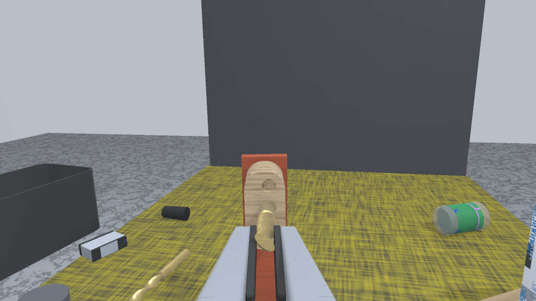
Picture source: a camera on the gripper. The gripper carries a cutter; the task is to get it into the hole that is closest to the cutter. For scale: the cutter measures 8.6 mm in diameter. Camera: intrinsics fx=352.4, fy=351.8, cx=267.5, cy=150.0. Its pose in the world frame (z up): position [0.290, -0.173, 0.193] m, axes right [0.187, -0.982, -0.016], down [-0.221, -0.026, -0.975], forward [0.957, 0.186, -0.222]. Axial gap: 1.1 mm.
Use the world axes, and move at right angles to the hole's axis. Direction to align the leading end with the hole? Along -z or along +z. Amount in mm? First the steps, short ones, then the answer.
Move right ≈ 1.7 mm, along [0.20, -0.98, 0.01]
Move to the far side ≈ 0.1 mm, along [0.00, -0.01, -1.00]
z: 1.7 × 0.01 + 0.1 × -1.0 = -0.1 mm
Answer: 0.1 mm -z

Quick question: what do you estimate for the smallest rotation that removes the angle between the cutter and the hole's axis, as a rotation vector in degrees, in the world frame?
[3, -15, 0]

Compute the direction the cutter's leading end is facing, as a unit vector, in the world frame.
[0.95, 0.18, -0.27]

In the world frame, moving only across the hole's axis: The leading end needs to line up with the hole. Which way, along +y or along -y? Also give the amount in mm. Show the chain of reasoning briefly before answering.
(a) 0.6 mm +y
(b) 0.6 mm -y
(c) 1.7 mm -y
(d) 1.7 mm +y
Move right ≈ 1.7 mm, along [0.20, -0.98, 0.01]
Move to the far side ≈ 0.1 mm, along [0.00, -0.01, -1.00]
y: 1.7 × -0.98 + 0.1 × -0.01 = -1.7 mm
Answer: c

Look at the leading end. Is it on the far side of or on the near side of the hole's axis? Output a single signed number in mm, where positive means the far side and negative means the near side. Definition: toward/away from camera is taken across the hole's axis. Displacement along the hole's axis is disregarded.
-0.1

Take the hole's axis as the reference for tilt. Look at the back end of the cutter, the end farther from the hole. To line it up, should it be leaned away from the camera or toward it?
Away

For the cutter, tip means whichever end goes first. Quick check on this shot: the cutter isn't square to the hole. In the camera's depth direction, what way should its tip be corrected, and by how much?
Toward the camera, 16°

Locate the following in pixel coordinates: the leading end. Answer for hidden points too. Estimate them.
(266, 208)

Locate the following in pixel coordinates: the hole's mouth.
(269, 207)

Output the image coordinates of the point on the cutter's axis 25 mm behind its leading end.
(266, 213)

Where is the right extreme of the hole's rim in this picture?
(276, 207)

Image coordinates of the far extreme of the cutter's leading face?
(266, 213)

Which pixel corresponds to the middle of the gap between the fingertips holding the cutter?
(265, 237)

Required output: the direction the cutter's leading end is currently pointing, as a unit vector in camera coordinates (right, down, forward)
[0.00, 0.05, 1.00]

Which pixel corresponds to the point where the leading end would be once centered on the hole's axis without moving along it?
(269, 208)

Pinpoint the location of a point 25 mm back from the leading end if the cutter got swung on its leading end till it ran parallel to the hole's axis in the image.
(266, 224)

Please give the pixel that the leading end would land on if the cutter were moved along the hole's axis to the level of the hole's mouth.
(266, 207)
